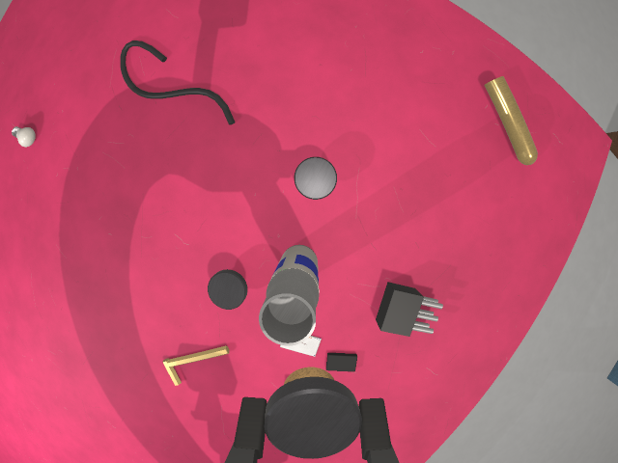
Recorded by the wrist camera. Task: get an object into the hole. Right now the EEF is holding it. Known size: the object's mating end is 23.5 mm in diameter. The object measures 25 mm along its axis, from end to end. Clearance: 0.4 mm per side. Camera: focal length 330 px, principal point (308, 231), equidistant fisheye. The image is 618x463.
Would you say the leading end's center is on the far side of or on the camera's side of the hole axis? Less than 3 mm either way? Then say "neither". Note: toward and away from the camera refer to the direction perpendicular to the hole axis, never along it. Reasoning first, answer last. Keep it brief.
Leading end at (309, 388), hole at (287, 320)
Gap along the axis ≈ 33.8 mm
Pushed straight in, it lands at (310, 350)
Its miss has a component of 27.5 px away from the camera
Scale that way ≈ 1.85 px/mm
Offset = 27.5 / 1.85 = 14.9 mm
=> far side
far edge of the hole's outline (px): (285, 343)
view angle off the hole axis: 23 degrees
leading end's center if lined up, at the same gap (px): (280, 353)
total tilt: 4 degrees
